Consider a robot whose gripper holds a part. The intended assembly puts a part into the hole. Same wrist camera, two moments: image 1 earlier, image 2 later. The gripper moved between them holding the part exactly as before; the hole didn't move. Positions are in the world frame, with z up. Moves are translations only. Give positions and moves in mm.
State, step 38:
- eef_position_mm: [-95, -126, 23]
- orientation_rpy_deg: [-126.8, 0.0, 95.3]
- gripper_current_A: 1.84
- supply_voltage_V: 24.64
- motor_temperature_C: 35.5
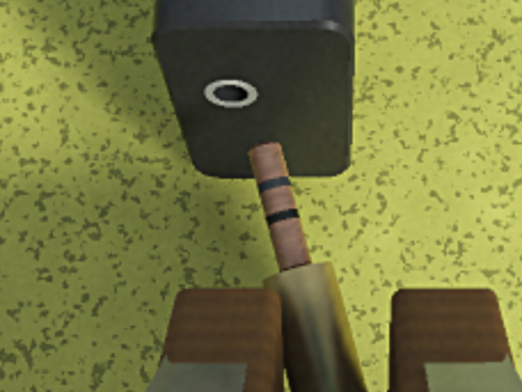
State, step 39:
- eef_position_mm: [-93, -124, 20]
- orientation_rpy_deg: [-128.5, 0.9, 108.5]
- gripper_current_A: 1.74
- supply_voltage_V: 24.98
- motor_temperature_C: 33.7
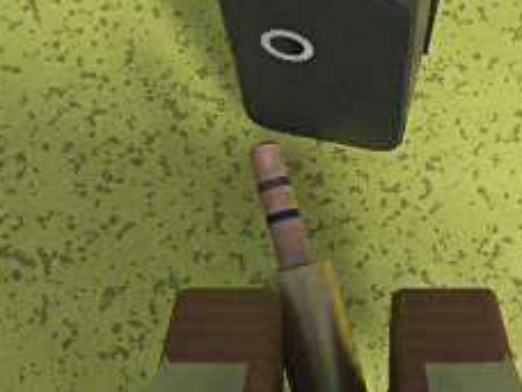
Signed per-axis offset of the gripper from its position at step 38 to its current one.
[2, 2, -3]
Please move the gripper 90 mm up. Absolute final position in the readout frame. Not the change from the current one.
[-93, -124, 110]
